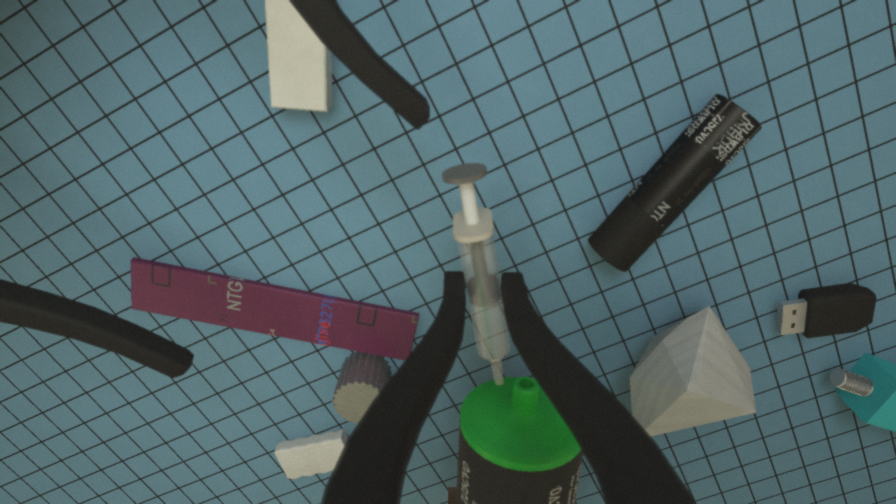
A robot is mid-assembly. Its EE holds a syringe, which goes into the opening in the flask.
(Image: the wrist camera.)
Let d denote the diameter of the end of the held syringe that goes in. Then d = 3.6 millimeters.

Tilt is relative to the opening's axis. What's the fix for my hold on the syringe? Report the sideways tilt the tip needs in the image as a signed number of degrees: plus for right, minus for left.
-11°

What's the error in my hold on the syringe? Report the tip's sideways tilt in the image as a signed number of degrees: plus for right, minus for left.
11°

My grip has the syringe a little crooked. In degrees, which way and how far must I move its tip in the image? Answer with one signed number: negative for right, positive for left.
11°

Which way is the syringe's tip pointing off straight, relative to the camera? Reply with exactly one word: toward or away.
away

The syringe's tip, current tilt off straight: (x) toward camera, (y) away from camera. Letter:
y

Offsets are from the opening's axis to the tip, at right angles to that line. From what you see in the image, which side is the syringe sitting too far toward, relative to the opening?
The left

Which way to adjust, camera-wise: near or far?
Far.

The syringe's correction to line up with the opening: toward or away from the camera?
Away
